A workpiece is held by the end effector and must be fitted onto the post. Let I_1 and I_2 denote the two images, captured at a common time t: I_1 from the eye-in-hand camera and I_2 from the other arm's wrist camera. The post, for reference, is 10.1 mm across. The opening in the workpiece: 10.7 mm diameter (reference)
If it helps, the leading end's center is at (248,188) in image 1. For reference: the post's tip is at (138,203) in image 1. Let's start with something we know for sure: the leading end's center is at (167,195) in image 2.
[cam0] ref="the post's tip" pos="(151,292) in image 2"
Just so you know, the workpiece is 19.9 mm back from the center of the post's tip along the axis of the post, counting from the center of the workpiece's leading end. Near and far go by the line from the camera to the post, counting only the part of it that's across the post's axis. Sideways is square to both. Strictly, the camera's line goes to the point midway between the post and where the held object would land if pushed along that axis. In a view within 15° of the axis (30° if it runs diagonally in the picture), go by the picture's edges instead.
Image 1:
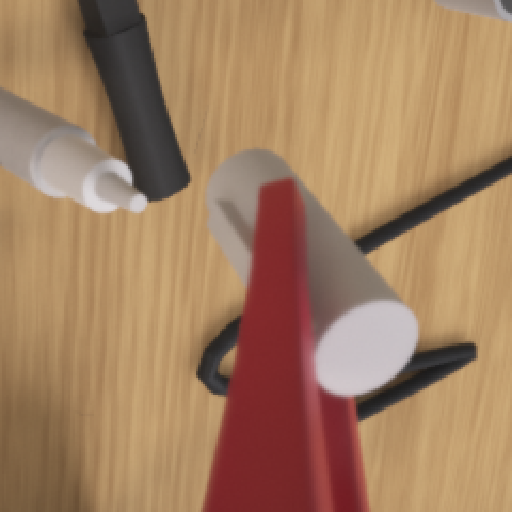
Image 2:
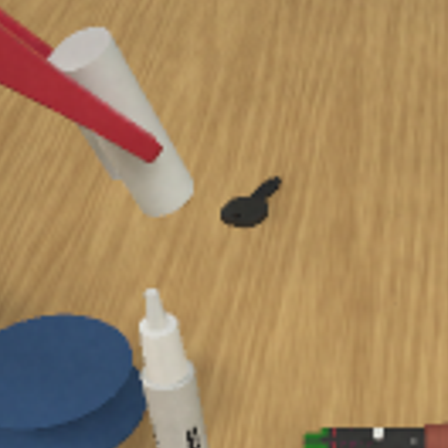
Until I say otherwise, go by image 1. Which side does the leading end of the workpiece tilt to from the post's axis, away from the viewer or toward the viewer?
away

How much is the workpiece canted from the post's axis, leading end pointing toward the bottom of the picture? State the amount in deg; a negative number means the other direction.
-17

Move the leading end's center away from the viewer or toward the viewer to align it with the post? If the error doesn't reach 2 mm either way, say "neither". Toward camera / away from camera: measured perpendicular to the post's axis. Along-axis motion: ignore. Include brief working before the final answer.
Image 1: leading end at (248,188), post at (138,203)
Image 2: leading end at (167,195), post at (151,292)
Let g be the gap along the axis, d the offset away from image 1's camera, and s the offset downward in image 1
s ≈ -9.6 mm
In image 1 it looks 12.3 mm out along the axis: 0.61 g + 0.79 d + 0.04 s = 12.3
In image 2 it looks 19.7 mm out along the axis: 0.82 g - 0.42 d - 0.39 s = 19.7
Solving: g = 19.8 mm, d = 0.7 mm
So: neither
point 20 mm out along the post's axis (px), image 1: (213,246)
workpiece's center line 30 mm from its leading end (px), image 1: (337,309)
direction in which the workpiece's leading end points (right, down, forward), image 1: [-0.40, -0.47, 0.79]
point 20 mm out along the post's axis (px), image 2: (135,215)
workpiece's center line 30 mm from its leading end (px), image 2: (100,82)
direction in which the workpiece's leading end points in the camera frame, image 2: [0.33, 0.54, 0.78]
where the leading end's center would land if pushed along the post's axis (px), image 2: (180,271)
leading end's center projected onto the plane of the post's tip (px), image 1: (171,151)

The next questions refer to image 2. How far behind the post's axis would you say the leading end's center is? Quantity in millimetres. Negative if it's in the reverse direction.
6.0

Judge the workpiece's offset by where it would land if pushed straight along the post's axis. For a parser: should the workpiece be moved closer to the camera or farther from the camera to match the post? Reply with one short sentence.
It should be moved closer to the camera.
